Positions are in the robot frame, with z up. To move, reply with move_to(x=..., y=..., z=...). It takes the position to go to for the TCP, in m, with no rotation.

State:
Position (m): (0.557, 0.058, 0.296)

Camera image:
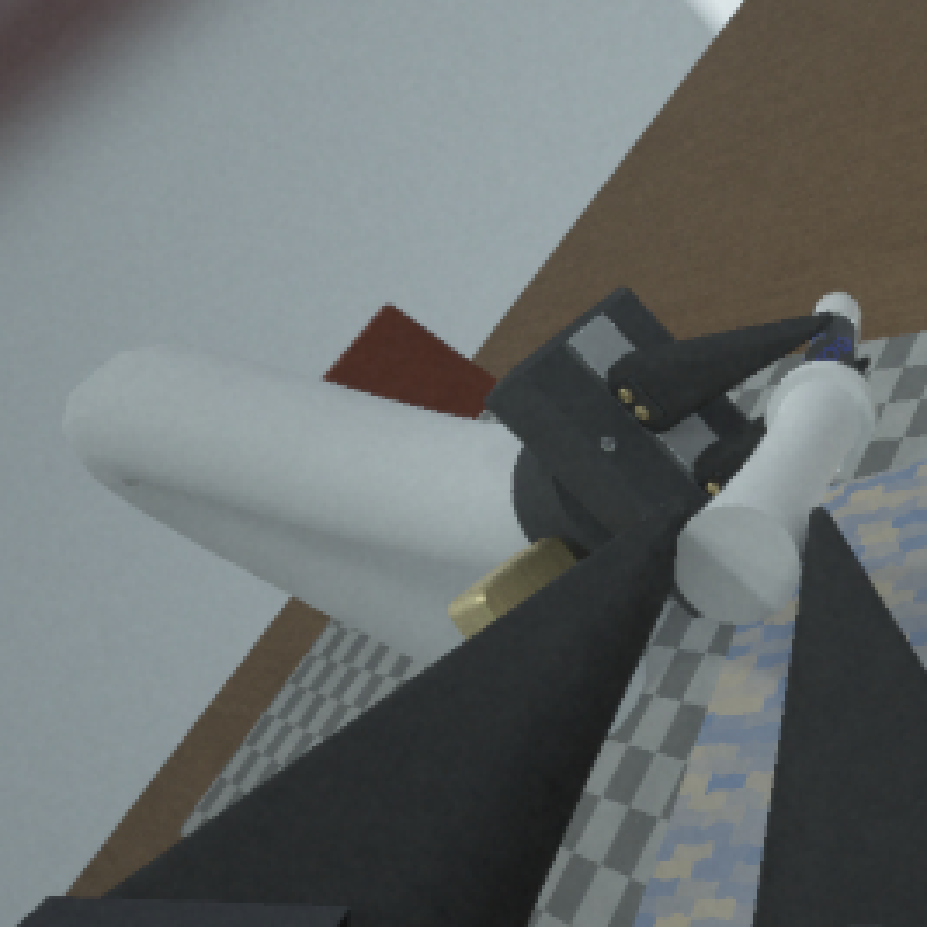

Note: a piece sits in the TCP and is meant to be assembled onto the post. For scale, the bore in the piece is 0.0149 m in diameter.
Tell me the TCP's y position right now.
0.058 m

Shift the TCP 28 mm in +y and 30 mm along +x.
move_to(x=0.587, y=0.086, z=0.296)
